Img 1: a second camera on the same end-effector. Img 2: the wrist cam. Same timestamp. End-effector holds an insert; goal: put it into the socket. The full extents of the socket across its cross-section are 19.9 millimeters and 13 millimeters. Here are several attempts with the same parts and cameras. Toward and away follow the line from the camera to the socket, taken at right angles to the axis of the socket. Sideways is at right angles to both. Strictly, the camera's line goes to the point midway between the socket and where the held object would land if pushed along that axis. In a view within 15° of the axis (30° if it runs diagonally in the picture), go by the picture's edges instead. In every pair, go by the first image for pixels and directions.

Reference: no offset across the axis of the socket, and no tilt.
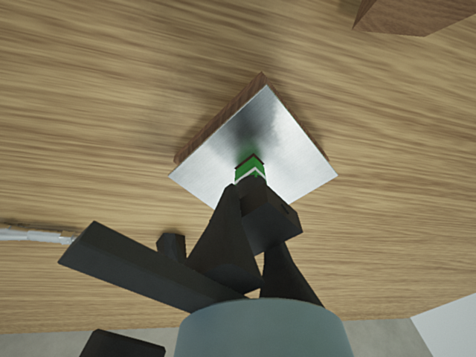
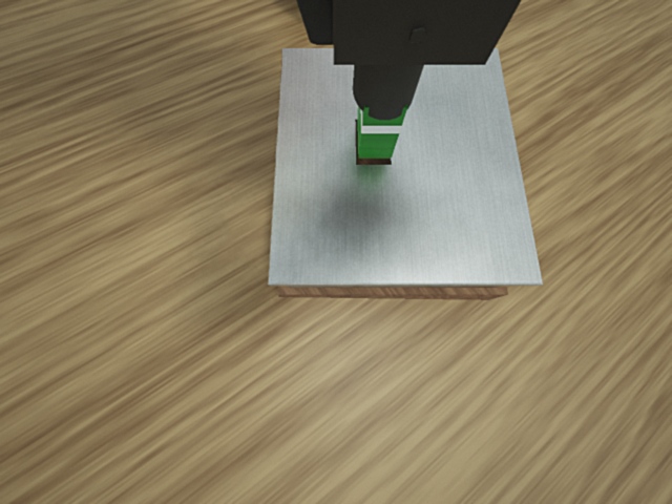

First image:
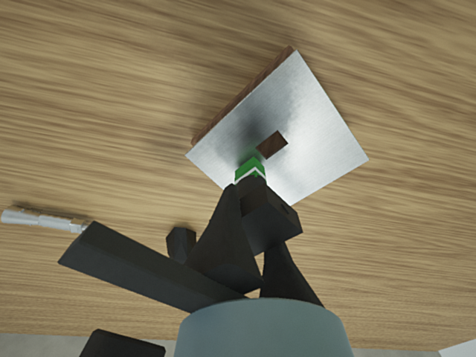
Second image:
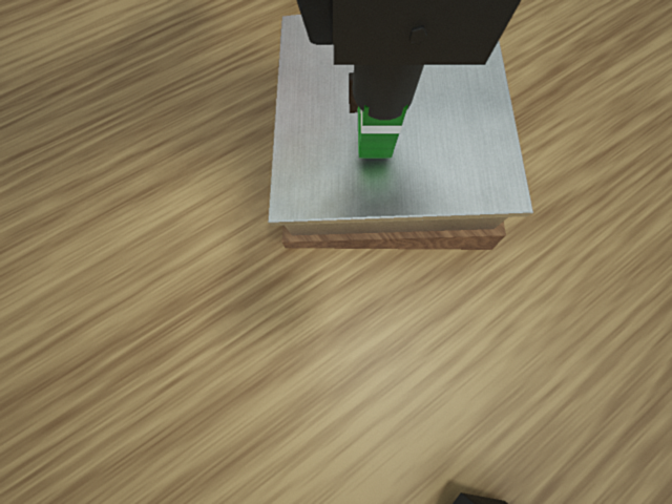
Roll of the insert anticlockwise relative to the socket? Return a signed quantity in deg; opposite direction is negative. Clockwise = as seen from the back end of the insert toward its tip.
0
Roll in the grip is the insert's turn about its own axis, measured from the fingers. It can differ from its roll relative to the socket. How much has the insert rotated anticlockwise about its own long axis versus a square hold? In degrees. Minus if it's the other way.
0
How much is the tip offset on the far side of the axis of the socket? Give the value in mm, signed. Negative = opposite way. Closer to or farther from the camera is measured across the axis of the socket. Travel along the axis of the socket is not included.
15.9
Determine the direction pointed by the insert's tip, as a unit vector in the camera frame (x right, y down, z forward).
[0.01, -0.61, 0.80]
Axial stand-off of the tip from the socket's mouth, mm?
2.5 mm

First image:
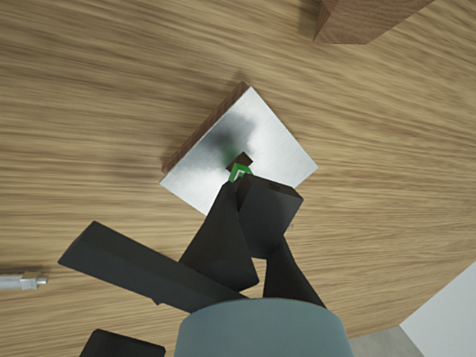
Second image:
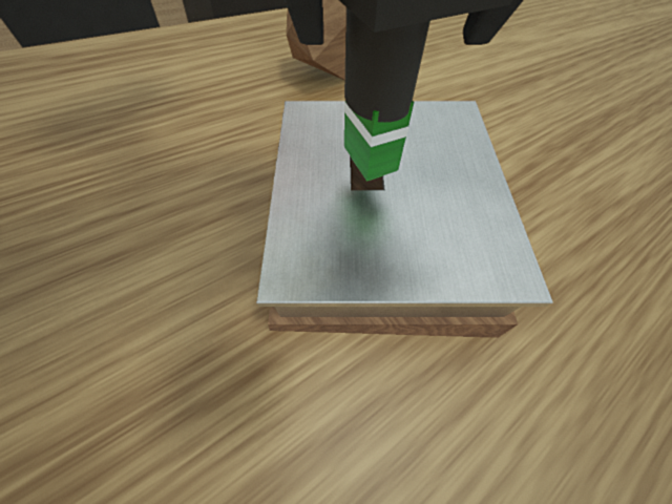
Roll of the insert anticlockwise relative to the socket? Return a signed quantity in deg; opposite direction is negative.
23
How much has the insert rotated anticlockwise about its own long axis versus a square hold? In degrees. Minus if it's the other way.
23
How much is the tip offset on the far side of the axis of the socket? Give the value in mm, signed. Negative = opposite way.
2.1
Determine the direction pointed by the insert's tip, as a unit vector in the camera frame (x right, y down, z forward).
[-0.20, -0.42, 0.88]
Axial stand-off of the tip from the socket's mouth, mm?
11.0 mm

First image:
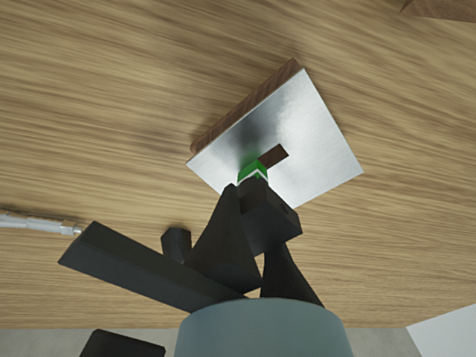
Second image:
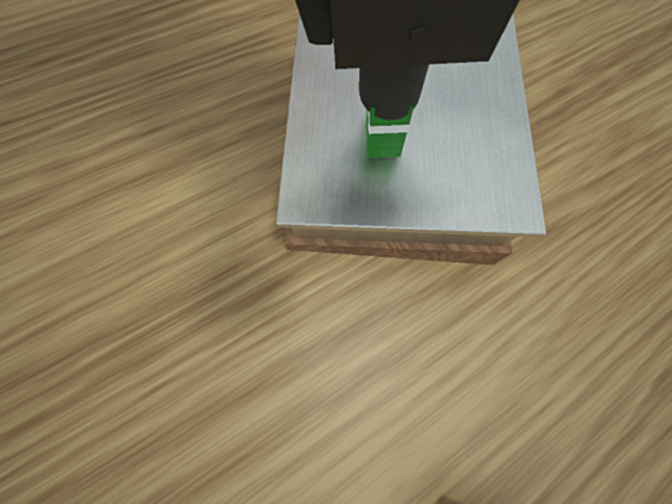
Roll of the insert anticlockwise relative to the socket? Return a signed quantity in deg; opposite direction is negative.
3
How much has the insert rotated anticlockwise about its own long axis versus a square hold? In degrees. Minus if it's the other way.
0
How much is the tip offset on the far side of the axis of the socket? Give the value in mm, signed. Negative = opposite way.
8.8
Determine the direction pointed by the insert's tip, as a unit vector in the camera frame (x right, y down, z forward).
[0.05, -0.57, 0.82]
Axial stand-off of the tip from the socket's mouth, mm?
0.4 mm

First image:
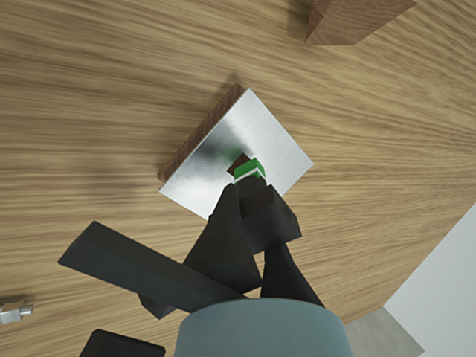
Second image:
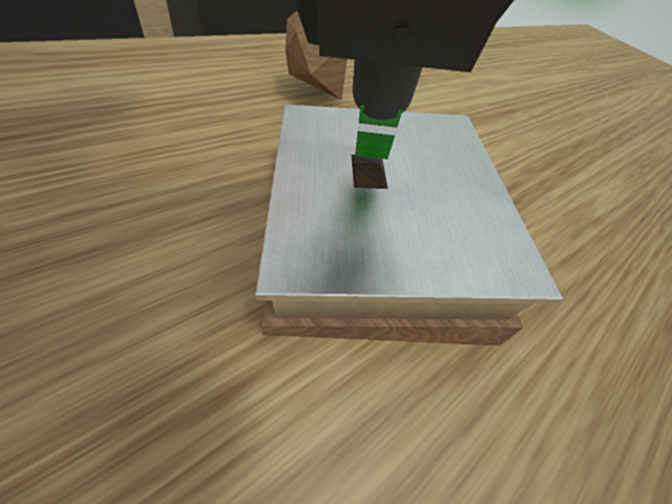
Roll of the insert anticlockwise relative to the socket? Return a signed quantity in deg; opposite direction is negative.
-8
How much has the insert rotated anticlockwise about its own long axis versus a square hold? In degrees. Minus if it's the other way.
-8
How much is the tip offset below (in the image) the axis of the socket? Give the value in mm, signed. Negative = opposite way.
-3.1
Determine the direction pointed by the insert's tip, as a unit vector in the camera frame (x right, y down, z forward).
[0.01, -0.61, 0.80]
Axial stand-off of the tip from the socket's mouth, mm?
11.9 mm

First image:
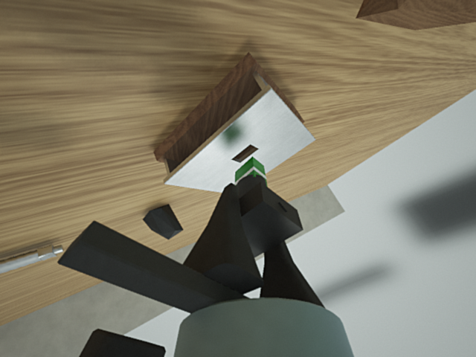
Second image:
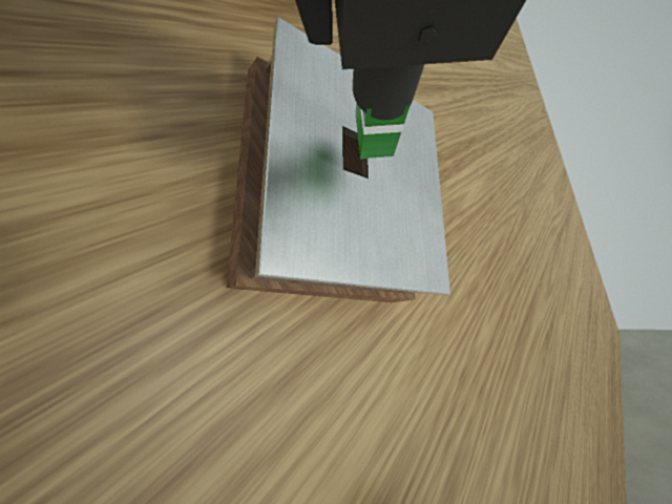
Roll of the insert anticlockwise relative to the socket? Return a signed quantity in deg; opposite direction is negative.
5
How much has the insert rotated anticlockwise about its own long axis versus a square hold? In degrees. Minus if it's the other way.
5
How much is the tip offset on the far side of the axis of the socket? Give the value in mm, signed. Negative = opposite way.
-1.1
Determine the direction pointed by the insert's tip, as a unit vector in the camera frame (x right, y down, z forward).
[0.01, -0.61, 0.80]
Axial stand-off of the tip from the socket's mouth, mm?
13.0 mm
